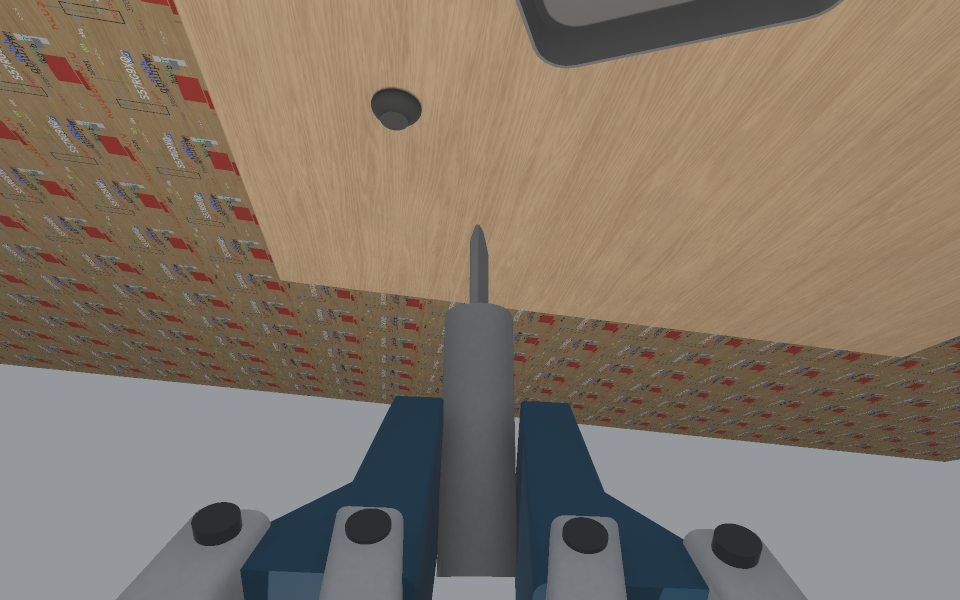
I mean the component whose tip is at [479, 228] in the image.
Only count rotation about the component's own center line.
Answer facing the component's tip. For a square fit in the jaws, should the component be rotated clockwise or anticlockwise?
Anticlockwise

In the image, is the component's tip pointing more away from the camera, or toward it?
Away

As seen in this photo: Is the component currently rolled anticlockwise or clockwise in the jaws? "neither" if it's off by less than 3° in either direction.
Anticlockwise
